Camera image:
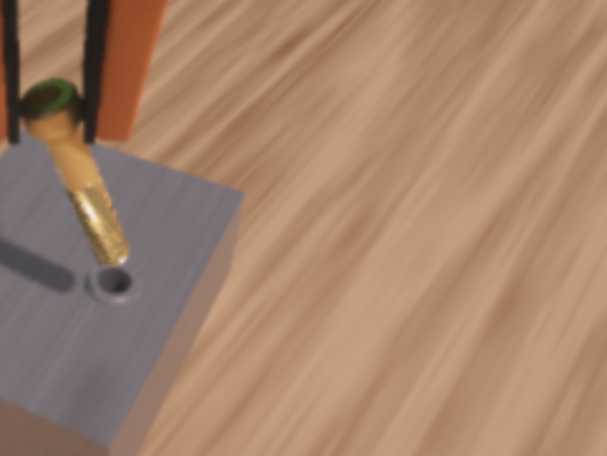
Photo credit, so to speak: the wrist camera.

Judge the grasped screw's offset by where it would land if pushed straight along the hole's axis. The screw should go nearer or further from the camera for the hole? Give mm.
Further, 7.0 mm.

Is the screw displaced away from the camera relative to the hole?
No

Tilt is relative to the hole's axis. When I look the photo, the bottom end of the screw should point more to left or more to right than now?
left

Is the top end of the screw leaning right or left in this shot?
Left.

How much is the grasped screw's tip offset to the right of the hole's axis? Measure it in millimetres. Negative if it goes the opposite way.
-0.5
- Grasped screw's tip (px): (113, 253)
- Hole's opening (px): (114, 280)
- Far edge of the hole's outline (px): (115, 267)
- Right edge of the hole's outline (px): (131, 282)
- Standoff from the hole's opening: 14.4 mm
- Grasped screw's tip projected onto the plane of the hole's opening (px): (108, 310)
